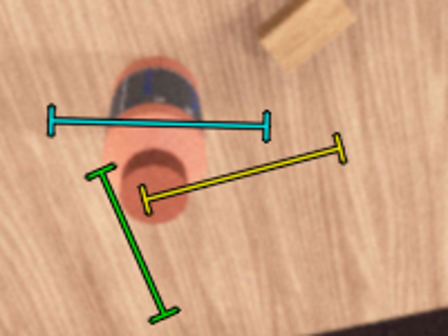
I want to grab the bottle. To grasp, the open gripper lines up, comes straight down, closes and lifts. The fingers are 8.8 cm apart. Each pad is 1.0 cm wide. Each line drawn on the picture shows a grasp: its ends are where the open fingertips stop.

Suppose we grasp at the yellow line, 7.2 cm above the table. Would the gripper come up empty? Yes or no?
Yes
